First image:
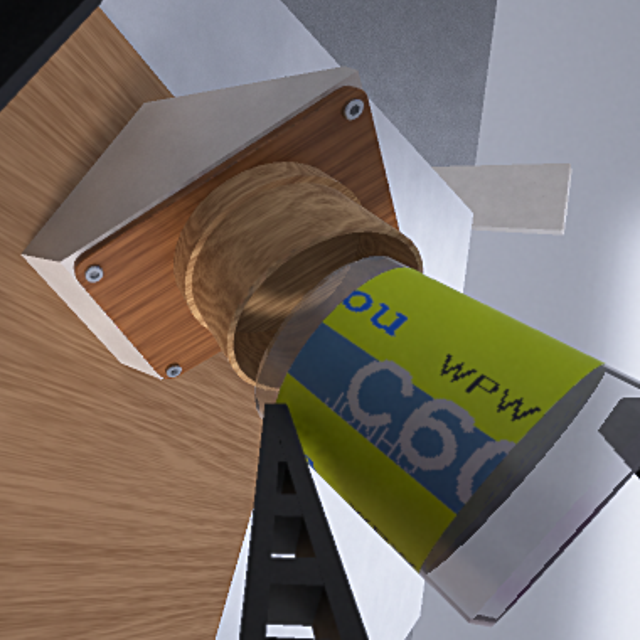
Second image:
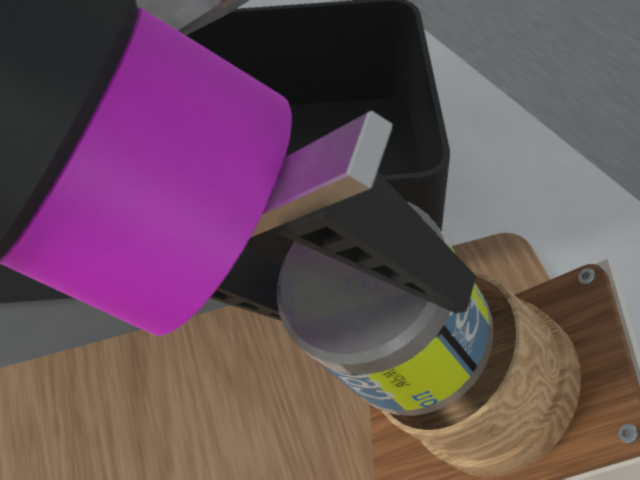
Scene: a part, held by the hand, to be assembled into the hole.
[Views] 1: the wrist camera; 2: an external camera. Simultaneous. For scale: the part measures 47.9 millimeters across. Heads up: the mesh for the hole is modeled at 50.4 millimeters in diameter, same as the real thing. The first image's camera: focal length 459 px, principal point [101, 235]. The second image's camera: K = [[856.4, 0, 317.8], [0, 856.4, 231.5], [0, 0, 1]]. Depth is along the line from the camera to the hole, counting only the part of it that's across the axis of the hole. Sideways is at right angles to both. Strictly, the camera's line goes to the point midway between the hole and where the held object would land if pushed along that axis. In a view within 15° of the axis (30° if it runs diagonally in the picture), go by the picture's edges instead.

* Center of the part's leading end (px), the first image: [324, 340]
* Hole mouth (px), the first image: [326, 318]
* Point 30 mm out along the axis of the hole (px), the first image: [421, 417]
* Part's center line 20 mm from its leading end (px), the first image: [407, 399]
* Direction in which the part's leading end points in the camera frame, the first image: [-0.48, -0.44, 0.76]
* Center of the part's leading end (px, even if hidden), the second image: [416, 339]
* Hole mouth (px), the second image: [441, 349]
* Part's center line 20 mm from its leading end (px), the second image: [393, 314]
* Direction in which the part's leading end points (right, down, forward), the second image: [0.41, 0.45, 0.79]
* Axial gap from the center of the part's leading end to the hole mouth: 6 mm
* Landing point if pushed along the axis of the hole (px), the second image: [428, 348]
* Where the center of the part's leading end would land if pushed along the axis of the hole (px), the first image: [308, 322]
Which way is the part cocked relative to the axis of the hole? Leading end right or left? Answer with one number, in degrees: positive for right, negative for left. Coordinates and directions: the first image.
-13
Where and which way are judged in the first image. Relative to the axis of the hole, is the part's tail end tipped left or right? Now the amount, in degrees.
13° right
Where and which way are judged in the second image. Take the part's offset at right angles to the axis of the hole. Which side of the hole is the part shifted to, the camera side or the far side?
The far side, 5 mm.
